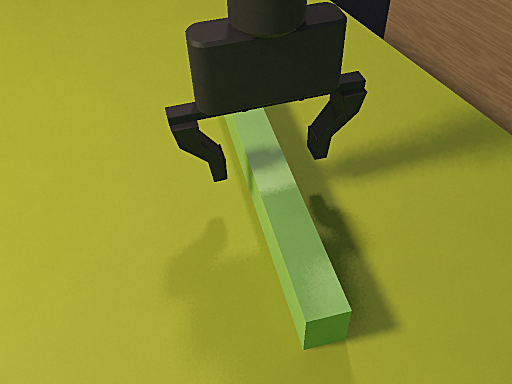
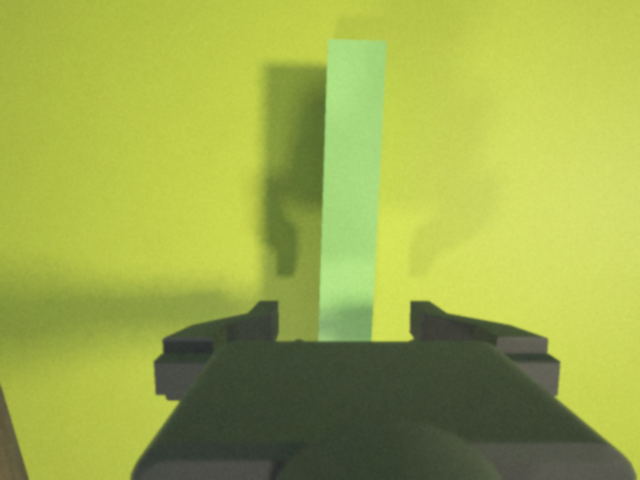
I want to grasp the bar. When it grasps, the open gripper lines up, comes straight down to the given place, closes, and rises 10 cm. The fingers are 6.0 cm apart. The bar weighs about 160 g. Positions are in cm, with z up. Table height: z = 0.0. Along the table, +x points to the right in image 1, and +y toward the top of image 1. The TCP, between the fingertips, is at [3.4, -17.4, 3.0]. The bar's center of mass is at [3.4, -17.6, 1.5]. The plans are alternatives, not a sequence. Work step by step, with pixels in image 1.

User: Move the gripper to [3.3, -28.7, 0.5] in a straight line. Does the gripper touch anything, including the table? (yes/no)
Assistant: Path of the gripper's tip: [268, 162] to [270, 337]
Height above the table: 3.0 cm to 0.5 cm
After 7.4 cm, a finger hits the bar at [314, 226].
Answer: yes

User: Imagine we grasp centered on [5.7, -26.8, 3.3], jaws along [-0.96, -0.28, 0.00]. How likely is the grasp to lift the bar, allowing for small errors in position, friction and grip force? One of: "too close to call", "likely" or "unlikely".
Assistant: Open fingertips: [261, 292] and [368, 263]
Their height above the table: 3.3 cm
Way in: clear.
Between the pads: nothing. They close 0.2 cm short of it.
Answer: unlikely

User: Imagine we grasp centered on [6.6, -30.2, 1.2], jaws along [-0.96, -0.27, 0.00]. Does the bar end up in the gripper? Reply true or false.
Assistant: Open fingertips: [279, 373] and [388, 342]
Their height above the table: 1.2 cm
Way in: clear.
Between the pads: nothing. They close 0.5 cm to the side of it.
Answer: false

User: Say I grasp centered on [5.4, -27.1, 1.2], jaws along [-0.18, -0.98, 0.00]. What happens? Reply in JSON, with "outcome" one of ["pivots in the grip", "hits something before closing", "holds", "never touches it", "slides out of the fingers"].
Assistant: Open fingertips: [302, 353] and [313, 259]
Their height above the table: 1.2 cm
Way in: a finger hits the bar at [303, 237].
Answer: {"outcome": "hits something before closing"}

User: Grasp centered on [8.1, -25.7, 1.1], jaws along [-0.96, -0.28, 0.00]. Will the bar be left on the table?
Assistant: Open fingertips: [303, 295] and [399, 268]
Their height above the table: 1.1 cm
Way in: a finger hits the bar at [308, 287].
Answer: Yes.

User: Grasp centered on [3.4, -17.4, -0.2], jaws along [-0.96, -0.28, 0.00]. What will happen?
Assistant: Open fingertips: [228, 204] and [308, 185]
Their height above the table: -0.2 cm
Way in: a finger hits the table at [230, 209].
Answer: A finger hits the table on the way in.
